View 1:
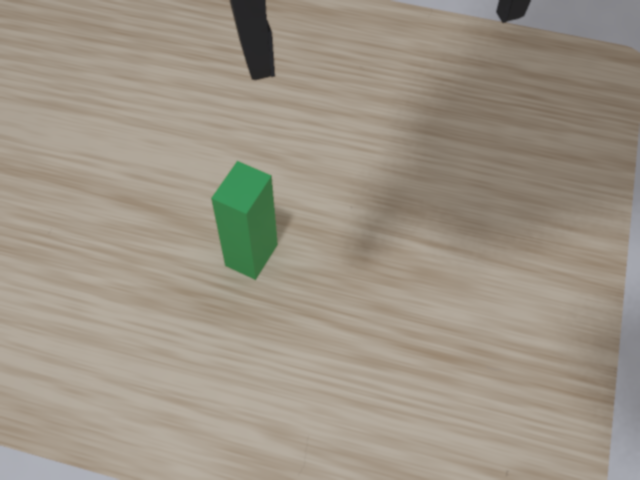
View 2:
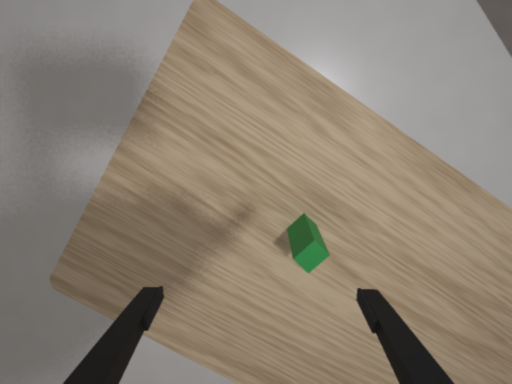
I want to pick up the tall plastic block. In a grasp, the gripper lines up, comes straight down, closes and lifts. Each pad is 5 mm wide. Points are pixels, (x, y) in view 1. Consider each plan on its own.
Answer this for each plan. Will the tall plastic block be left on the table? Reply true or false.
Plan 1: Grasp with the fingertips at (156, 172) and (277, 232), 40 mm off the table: false
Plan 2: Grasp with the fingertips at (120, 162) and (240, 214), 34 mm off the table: true
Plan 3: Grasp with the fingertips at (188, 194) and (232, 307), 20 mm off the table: true
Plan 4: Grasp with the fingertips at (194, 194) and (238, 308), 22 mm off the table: true
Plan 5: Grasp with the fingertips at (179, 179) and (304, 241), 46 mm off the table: false
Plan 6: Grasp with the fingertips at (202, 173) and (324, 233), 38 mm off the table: false
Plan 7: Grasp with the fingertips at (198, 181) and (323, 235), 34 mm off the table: false
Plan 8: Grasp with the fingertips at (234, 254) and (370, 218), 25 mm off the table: true
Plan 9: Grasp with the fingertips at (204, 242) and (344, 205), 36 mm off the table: true
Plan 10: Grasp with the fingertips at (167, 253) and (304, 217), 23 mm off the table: false
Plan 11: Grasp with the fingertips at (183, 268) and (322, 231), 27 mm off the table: true
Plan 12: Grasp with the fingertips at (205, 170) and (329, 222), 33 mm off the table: true
